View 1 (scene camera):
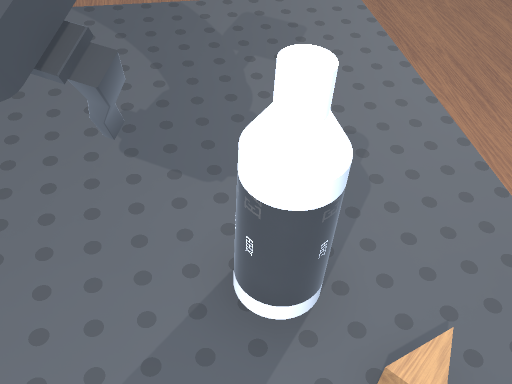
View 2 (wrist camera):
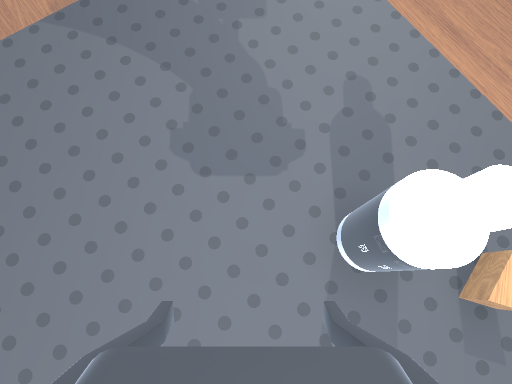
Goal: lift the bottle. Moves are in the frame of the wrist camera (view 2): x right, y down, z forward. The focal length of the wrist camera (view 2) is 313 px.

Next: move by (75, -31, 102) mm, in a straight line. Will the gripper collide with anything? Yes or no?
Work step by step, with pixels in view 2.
Path of the gripper's tip: (248, 311) to (345, 224)
Height above the table: 140 mm to 51 mm
After 76 mm, a finger hits the bottle at (378, 243).
Answer: Yes
